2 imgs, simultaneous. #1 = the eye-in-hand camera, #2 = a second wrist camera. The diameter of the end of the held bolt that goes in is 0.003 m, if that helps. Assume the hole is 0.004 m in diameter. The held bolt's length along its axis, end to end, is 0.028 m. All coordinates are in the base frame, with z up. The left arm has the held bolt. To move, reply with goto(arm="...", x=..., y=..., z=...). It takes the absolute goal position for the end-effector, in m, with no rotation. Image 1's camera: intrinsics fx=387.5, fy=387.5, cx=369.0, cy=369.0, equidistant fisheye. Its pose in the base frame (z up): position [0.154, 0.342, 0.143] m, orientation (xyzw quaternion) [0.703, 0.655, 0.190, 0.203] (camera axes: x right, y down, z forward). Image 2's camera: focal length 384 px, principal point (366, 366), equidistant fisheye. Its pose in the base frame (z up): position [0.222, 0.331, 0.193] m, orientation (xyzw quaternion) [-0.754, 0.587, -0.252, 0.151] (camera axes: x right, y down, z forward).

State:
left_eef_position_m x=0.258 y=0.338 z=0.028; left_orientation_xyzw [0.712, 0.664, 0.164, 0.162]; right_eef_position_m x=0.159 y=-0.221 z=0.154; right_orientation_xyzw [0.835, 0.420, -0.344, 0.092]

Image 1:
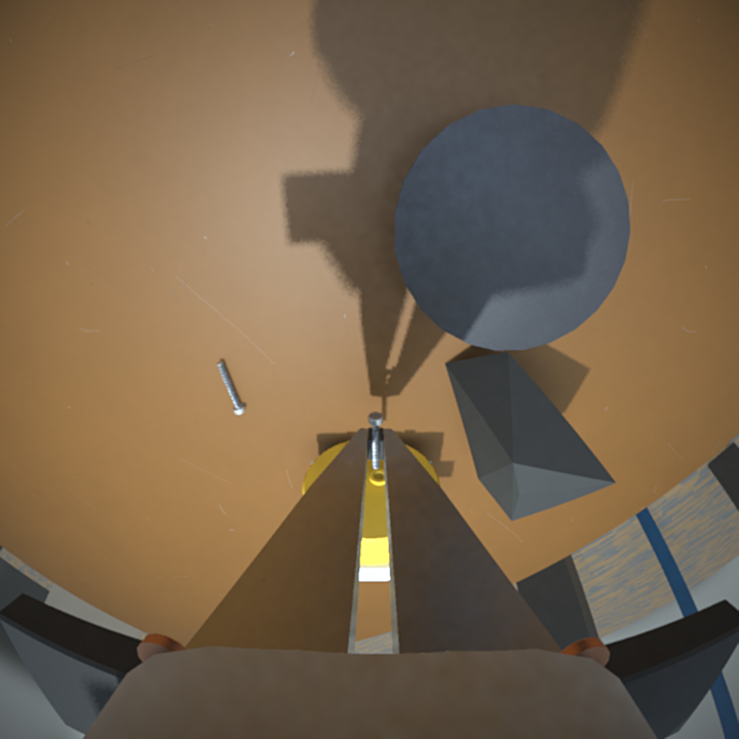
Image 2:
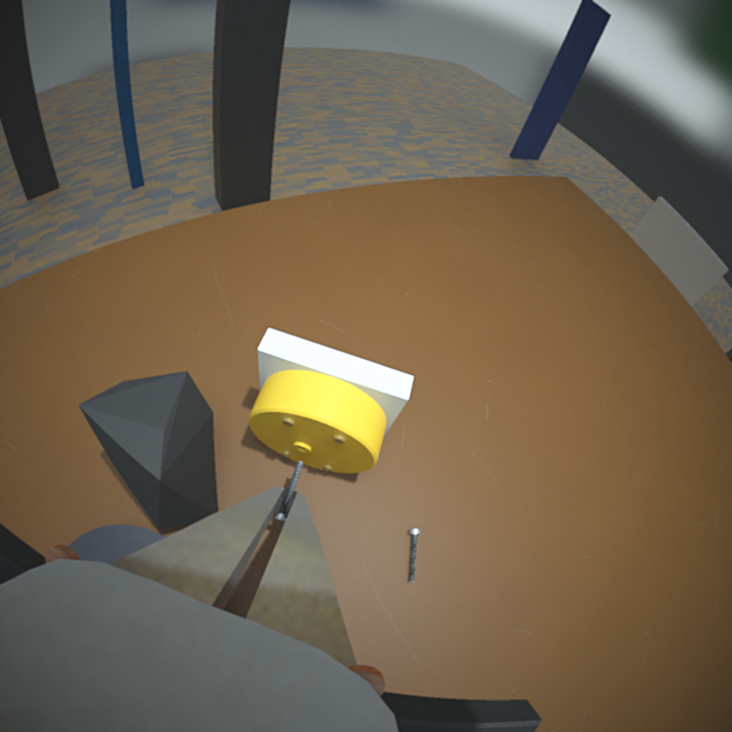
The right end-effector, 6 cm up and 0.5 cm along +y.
goto(arm="right", x=0.159, y=-0.216, z=0.214)
